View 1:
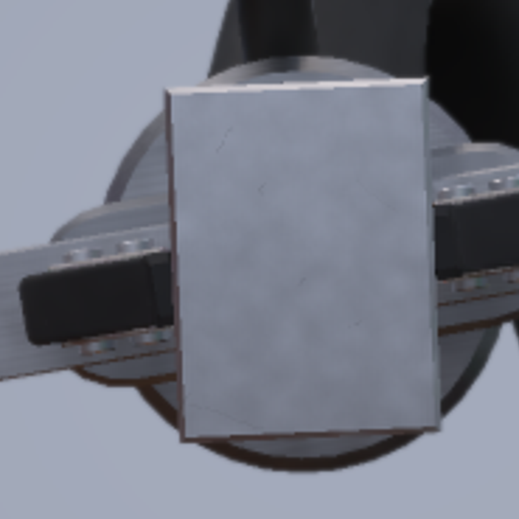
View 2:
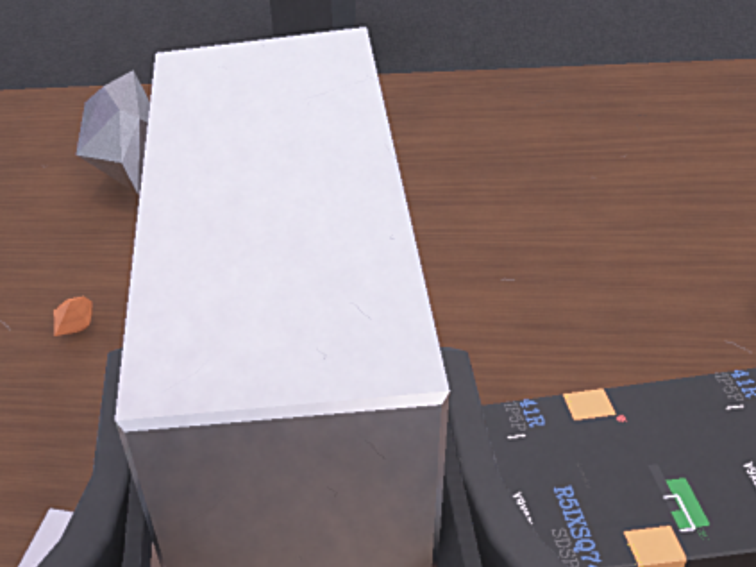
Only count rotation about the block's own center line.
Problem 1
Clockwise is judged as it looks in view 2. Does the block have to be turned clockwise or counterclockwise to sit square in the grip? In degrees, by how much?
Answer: 7° clockwise
